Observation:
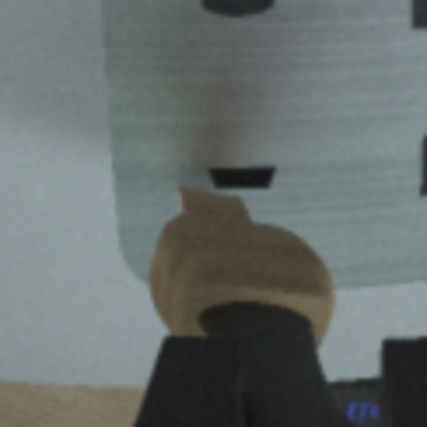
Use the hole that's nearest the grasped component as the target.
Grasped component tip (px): [207, 200]
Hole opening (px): [242, 178]
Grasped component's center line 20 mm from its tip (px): [239, 281]
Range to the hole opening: 11.8 cm
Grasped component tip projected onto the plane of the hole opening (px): [206, 188]
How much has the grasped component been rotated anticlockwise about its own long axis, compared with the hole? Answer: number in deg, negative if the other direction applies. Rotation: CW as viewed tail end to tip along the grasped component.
-18
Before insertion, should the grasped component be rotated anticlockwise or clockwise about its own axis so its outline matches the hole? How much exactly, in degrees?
18° anticlockwise
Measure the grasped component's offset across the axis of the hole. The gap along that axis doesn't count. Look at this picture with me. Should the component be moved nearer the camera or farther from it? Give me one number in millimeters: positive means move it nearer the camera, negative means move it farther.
+1.3 mm
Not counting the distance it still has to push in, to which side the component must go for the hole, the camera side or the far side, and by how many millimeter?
To the camera side, 1.3 mm.
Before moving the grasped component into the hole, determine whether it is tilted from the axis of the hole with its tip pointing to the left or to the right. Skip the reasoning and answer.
Left
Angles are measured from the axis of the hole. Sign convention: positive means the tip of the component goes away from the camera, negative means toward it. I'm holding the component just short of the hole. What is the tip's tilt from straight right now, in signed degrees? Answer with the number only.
3
